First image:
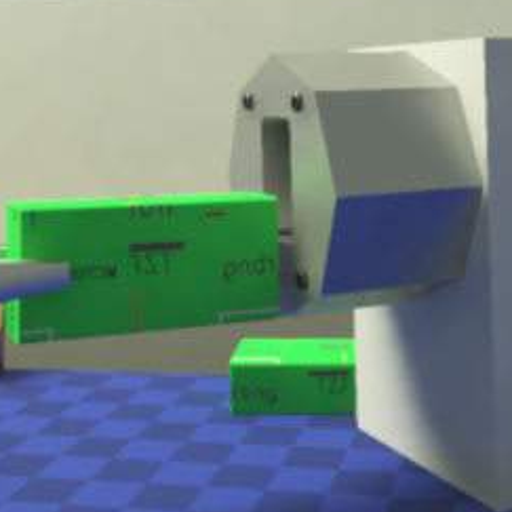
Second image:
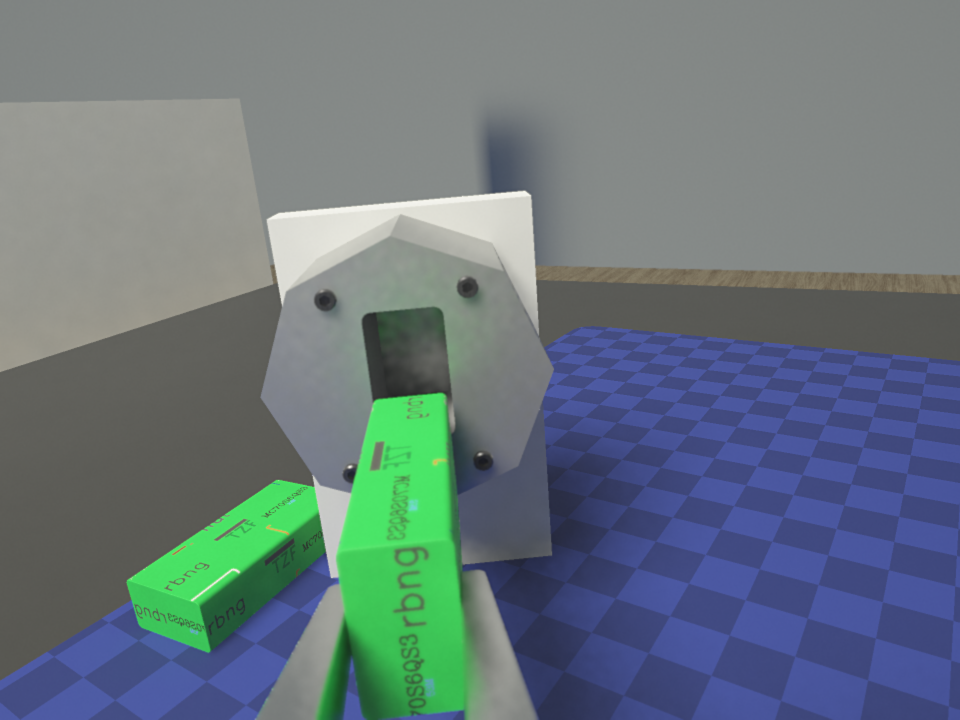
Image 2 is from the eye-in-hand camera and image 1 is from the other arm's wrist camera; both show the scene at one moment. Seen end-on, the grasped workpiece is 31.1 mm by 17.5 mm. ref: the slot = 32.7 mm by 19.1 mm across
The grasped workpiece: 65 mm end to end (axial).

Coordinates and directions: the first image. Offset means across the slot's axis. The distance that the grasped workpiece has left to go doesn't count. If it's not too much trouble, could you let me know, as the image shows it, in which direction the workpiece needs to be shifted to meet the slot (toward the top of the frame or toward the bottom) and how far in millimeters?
Toward the top of the frame, 19 mm
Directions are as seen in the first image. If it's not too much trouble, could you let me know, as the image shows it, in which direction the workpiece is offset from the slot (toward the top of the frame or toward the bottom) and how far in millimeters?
Toward the bottom of the frame, 19 mm
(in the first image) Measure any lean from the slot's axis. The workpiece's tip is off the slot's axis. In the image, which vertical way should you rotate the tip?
Up
